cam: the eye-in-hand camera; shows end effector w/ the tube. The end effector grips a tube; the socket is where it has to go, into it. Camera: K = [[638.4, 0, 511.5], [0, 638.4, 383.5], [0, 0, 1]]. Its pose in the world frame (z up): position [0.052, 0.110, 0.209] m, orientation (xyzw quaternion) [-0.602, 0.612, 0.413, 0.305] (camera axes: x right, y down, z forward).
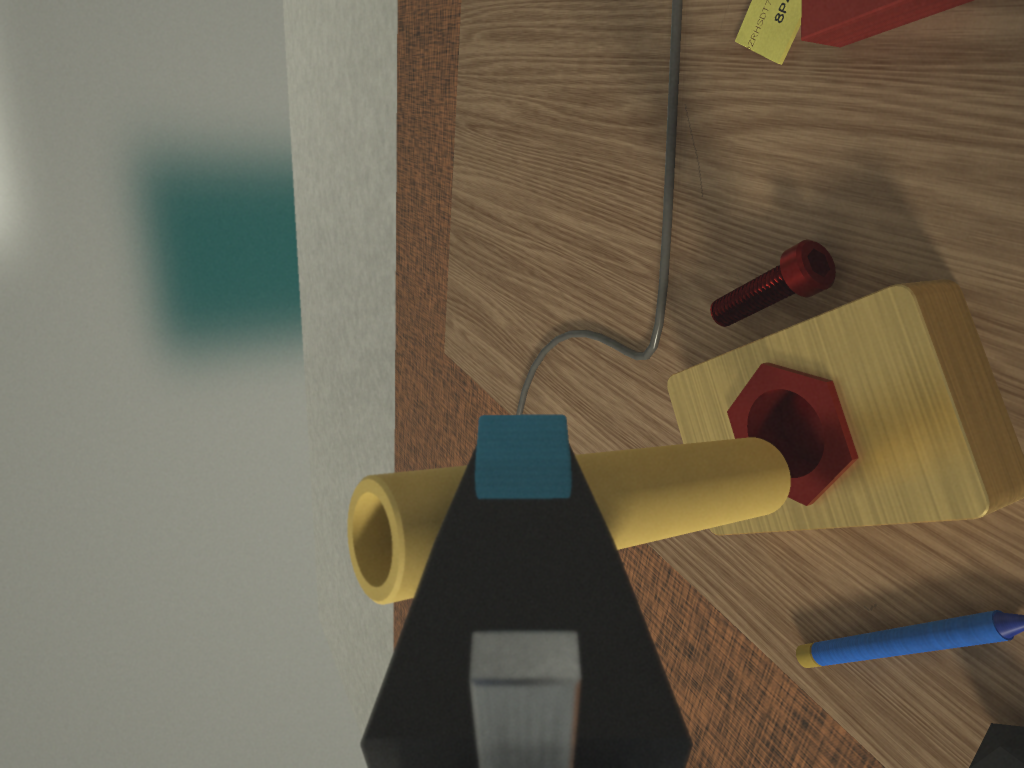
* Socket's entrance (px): (783, 433)
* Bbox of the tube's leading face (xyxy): [720, 437, 790, 515]
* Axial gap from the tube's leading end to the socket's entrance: 18.5 mm
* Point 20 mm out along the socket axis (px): (742, 444)
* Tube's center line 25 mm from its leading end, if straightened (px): (697, 493)
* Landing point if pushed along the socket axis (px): (791, 465)
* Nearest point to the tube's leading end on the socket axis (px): (745, 443)
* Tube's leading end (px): (753, 476)
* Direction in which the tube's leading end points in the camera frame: [0.80, -0.01, 0.61]
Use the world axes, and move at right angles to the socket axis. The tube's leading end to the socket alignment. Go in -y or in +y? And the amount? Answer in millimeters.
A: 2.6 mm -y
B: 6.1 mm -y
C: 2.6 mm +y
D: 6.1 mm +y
C
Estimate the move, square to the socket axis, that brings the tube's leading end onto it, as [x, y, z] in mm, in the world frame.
[10.6, 2.6, 0.0]
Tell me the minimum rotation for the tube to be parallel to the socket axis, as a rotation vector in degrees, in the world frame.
[-8, -8, 0]
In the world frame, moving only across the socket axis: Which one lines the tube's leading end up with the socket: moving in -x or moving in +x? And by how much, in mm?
10.6 mm +x
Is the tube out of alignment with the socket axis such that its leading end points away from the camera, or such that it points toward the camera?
Away
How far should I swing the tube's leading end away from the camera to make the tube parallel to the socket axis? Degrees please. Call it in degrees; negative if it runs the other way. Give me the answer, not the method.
-11
